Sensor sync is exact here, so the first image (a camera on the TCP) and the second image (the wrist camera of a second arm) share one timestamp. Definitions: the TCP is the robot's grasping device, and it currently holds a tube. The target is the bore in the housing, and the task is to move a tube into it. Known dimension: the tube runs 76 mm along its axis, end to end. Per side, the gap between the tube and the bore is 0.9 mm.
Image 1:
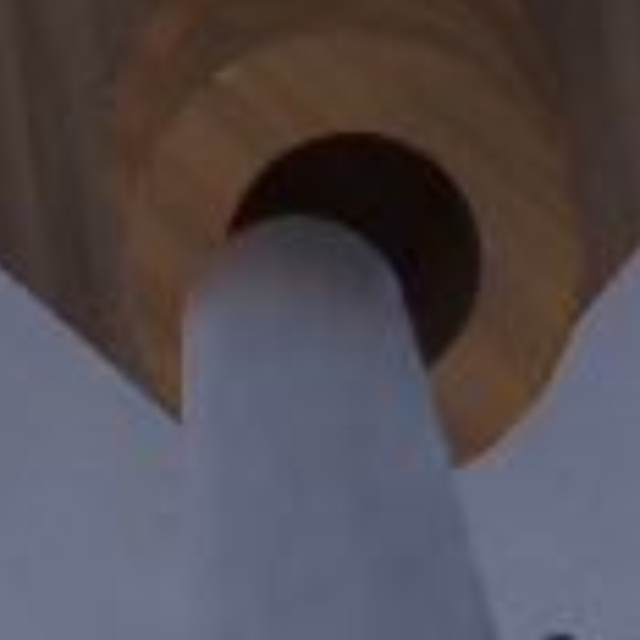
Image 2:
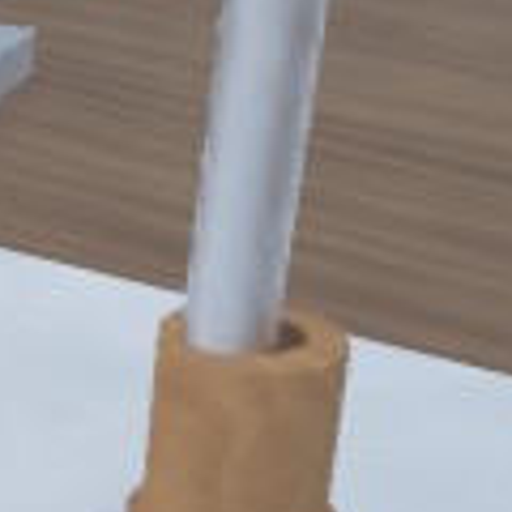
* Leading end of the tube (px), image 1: (294, 330)
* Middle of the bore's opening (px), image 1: (352, 263)
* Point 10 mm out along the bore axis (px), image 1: (359, 314)
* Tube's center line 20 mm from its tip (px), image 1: (313, 455)
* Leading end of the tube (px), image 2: (228, 337)
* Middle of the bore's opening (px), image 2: (253, 333)
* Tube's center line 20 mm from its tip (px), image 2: (249, 183)
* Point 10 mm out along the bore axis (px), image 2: (262, 257)
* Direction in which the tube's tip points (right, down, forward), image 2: [-0.05, 0.87, 0.48]
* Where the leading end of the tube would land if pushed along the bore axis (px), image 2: (227, 340)
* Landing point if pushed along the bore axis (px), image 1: (294, 328)
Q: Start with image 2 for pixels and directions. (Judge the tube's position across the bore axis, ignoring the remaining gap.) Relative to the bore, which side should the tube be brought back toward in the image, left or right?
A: Right
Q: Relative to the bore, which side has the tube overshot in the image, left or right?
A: Left
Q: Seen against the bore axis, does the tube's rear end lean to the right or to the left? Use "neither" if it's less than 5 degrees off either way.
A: neither
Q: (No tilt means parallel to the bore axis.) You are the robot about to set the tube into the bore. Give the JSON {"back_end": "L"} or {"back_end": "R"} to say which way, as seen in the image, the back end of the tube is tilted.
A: {"back_end": "R"}
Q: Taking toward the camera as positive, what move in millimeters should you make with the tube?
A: -3.3 mm
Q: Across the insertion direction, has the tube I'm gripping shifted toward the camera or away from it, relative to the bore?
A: It has shifted toward the camera.
